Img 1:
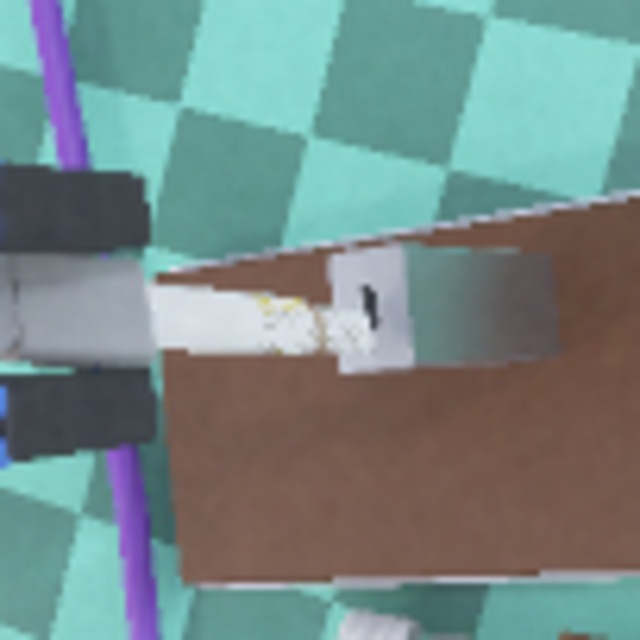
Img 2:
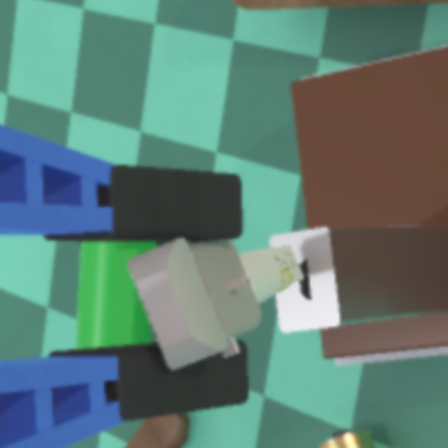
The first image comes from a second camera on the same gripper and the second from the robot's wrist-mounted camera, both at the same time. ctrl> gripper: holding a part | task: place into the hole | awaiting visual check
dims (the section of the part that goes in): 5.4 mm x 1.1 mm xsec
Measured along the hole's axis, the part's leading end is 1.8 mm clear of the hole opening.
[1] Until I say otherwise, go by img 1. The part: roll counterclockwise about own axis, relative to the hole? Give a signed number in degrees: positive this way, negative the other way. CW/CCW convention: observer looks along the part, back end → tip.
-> 13.1

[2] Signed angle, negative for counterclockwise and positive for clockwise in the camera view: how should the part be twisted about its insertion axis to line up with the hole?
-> 13.1°

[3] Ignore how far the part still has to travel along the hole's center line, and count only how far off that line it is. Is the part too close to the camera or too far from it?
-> Too close

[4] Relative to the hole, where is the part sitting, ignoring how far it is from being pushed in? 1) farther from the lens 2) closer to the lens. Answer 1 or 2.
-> 2

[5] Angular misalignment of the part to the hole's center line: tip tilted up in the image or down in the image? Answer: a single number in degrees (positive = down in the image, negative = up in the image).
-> 3.6

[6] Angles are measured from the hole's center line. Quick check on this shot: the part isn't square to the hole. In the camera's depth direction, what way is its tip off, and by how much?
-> Toward the camera, 16.7°
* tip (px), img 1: (368,331)
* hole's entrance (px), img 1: (370,309)
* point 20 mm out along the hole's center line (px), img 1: (283,309)
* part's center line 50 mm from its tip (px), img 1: (11,305)
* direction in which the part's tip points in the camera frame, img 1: [0.80, 0.02, 0.60]
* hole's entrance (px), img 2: (304,280)
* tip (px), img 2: (293,262)
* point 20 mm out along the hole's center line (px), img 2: (230,285)
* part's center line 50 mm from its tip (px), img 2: (193,298)
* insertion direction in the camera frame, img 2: [0.54, -0.09, 0.83]
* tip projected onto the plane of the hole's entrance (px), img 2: (299,262)
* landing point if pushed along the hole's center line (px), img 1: (375,331)
